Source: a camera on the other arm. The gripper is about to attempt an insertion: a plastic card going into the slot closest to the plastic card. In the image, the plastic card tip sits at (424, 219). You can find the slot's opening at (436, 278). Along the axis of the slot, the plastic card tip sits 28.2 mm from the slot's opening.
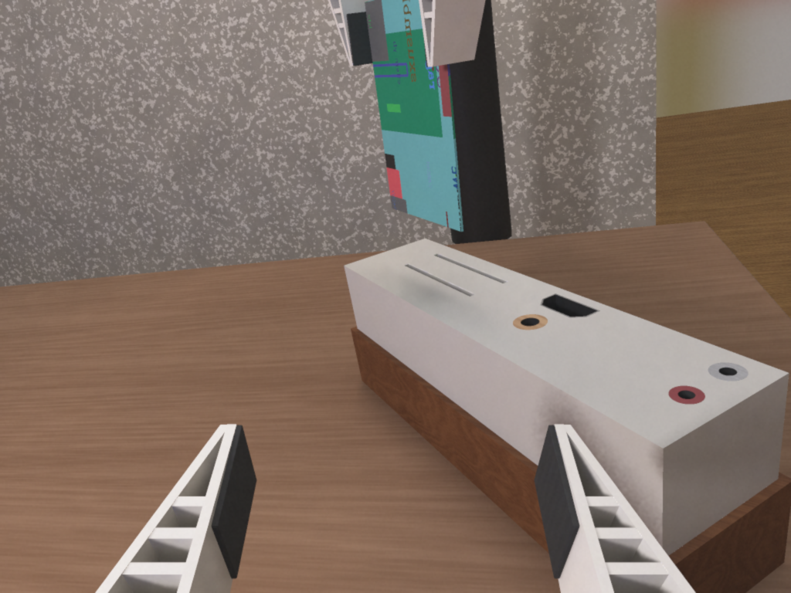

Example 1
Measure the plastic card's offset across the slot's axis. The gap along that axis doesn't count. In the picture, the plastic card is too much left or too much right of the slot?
Too much left

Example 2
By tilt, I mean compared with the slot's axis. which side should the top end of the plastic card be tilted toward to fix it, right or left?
left

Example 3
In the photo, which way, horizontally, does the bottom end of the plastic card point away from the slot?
Left

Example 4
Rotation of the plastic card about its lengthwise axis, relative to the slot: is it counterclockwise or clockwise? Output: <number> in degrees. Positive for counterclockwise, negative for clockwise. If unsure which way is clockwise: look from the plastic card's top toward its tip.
1.9

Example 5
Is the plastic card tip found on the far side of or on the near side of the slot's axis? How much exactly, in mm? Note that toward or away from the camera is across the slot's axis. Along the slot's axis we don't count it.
1.7 mm to the near side

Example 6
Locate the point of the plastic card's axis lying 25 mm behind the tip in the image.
(418, 160)

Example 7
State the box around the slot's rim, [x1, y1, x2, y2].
[404, 263, 474, 296]

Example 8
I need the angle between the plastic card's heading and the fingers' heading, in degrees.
1.5

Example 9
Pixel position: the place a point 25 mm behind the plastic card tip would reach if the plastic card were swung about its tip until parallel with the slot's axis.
(415, 160)

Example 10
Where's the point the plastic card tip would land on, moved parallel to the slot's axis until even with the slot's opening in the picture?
(434, 280)

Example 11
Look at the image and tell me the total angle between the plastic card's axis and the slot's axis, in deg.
2.4
